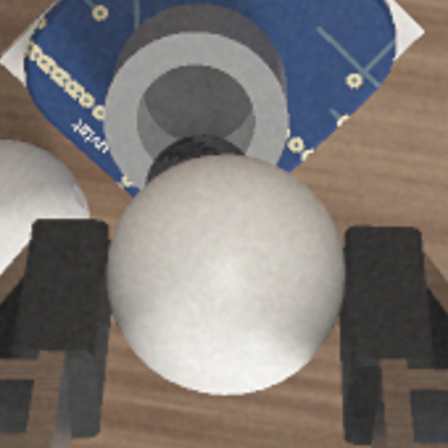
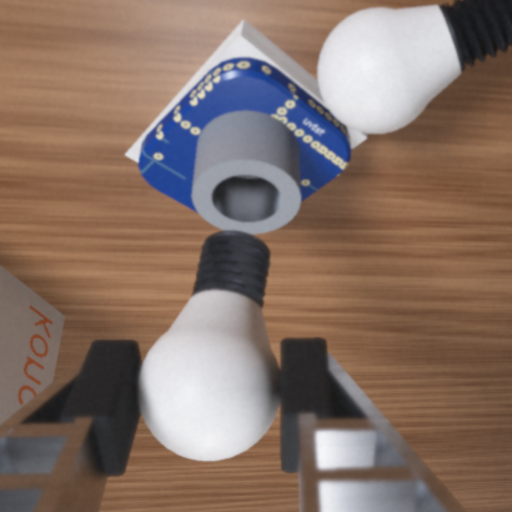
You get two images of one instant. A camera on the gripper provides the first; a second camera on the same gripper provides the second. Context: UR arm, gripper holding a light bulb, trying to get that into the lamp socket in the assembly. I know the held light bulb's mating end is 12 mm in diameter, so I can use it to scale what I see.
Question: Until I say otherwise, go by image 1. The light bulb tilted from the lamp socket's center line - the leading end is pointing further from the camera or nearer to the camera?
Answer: Further

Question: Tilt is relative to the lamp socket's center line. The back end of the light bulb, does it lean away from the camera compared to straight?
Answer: No

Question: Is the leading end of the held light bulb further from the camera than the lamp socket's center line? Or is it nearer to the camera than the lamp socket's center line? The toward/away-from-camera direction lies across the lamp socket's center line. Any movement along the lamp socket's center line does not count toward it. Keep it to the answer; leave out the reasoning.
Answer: Further

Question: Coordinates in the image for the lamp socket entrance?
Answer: (195, 121)

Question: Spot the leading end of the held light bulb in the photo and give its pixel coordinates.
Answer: (200, 188)

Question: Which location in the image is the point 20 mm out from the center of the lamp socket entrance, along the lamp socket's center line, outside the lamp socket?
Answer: (189, 184)

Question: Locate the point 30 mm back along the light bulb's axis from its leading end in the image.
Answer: (231, 293)

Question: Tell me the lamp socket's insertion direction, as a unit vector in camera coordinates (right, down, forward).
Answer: [0.01, -0.34, 0.94]

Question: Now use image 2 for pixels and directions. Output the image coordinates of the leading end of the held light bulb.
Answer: (237, 249)

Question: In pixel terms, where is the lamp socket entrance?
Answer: (246, 199)

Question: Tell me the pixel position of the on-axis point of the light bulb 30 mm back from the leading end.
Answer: (205, 417)

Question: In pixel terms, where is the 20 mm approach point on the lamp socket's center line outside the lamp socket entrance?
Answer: (243, 287)

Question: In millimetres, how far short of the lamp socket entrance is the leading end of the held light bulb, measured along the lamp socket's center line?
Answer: 14 mm

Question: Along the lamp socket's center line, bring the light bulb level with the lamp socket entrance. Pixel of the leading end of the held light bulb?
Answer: (240, 189)

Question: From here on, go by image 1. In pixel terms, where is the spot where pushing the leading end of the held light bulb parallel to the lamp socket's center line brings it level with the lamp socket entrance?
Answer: (204, 144)

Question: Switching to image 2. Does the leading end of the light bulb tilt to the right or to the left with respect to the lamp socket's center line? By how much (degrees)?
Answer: Right, 6°

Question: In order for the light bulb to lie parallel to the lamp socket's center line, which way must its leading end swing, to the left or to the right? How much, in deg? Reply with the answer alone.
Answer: Left, 6°

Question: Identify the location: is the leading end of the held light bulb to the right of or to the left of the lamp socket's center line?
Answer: Left
